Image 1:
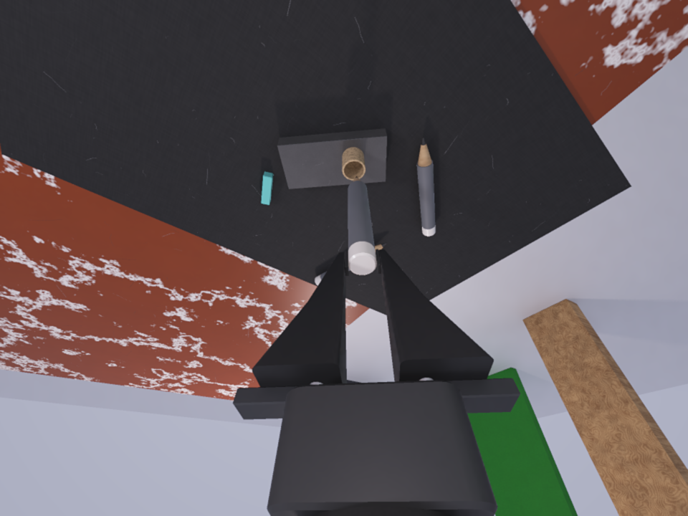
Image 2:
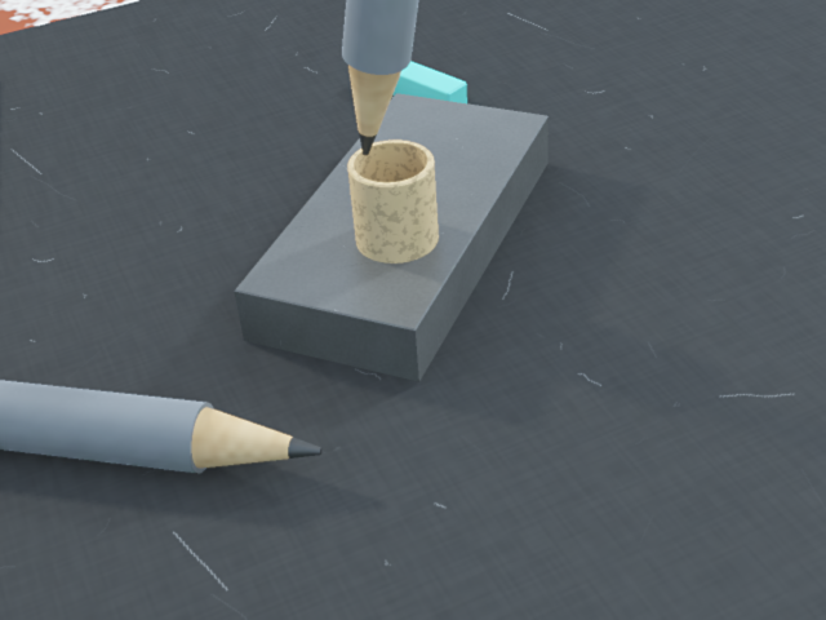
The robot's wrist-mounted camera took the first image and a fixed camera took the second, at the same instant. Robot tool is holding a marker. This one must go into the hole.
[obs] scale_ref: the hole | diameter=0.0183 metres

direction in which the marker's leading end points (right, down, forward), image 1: [0.01, -0.59, 0.80]
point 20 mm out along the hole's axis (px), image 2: x=384, y=89
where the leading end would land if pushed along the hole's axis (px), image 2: x=366, y=162
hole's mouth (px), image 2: x=390, y=162
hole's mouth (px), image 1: x=353, y=170

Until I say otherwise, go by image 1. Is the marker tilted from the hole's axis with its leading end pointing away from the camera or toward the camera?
away

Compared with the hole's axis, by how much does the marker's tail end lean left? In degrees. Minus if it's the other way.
0

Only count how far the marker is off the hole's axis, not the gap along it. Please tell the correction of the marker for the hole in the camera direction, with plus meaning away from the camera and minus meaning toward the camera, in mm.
-6 mm

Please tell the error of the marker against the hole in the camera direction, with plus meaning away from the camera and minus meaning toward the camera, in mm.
+6 mm
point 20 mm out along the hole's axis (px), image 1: x=354, y=182
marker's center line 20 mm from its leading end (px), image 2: x=373, y=84
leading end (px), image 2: x=365, y=153
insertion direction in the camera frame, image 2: [0.06, 0.78, 0.63]
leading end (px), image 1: x=356, y=177
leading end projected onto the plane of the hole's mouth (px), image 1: x=356, y=175

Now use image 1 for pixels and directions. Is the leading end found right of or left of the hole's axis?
right

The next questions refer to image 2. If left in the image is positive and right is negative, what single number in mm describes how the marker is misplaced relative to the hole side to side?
+6 mm

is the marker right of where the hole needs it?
no
